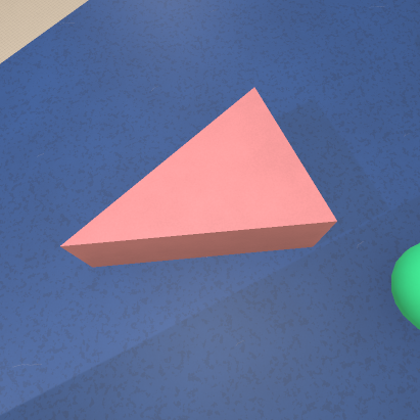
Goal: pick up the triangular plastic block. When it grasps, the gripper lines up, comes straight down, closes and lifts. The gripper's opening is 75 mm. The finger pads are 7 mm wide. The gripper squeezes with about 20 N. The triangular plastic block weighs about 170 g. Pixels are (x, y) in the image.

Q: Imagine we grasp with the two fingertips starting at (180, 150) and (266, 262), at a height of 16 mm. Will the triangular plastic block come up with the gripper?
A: Yes
